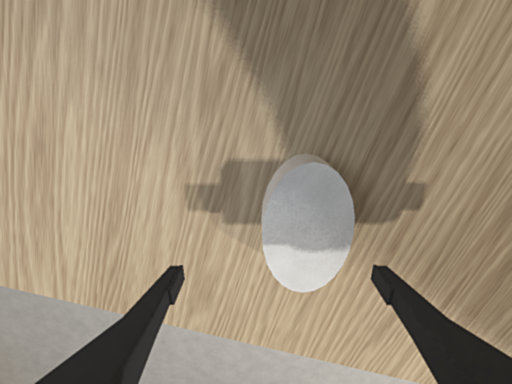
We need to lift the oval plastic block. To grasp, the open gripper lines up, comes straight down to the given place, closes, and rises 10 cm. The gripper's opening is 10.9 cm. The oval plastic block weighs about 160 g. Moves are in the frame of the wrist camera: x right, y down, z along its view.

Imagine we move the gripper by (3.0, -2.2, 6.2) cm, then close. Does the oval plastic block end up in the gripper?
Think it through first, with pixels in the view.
Open fingertips: (241, 221) and (372, 220)
Their height above the table: 1.0 cm
Way in: clear.
The fingers overlap it by 2.0 cm from their tips.
Width at the pads: 6.9 cm
Once gripped, the pads press on it head-on.
Weight: about 160 g
Center of mass: (304, 224), 0.2 cm horizontally from the middle of where it's gripped
The pads can hold that.
Answer: Yes

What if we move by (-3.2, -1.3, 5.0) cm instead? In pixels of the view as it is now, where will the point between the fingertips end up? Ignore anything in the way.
(231, 234)

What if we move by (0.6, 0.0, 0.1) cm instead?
(287, 271)

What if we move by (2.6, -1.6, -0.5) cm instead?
(323, 246)

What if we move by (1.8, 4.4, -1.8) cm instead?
(314, 367)

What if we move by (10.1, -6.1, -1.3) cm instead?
(468, 165)

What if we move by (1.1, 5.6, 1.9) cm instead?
(291, 346)

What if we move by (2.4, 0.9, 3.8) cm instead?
(306, 267)
